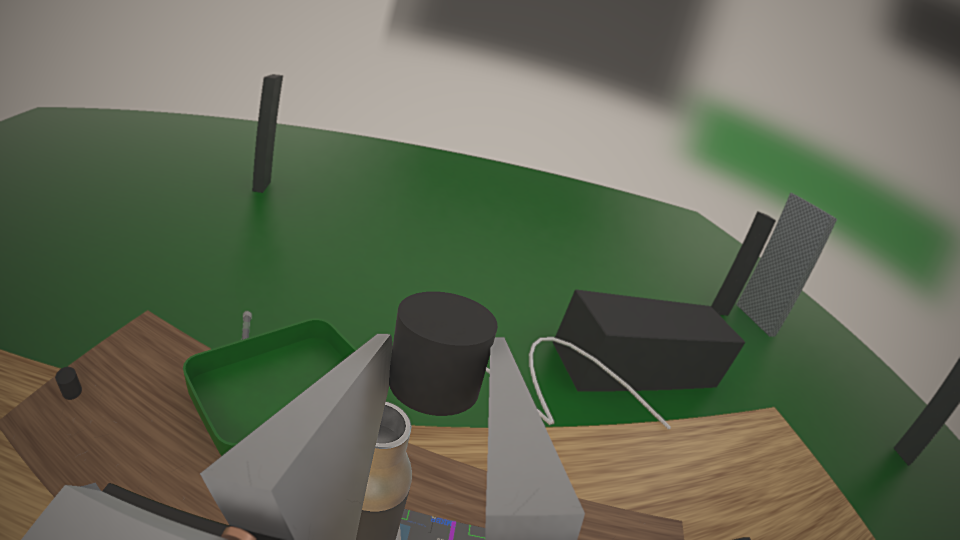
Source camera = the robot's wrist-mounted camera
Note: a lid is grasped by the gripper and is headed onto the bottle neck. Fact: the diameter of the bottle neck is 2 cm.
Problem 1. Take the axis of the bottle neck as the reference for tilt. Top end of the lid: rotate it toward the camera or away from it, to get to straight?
Toward
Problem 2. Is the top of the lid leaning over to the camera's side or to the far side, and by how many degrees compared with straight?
To the far side, 4 degrees.
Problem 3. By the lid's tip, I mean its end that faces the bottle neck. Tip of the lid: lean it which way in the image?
Left
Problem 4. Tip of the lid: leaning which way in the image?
Right
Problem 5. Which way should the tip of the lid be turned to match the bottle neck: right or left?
Left
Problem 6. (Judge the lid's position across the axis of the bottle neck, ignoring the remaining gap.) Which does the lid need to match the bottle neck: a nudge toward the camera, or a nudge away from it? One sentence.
It needs a nudge away from the camera.
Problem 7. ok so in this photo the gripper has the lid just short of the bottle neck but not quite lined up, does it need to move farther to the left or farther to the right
farther to the left
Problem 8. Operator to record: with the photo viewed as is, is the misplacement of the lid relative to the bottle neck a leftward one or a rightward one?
Rightward
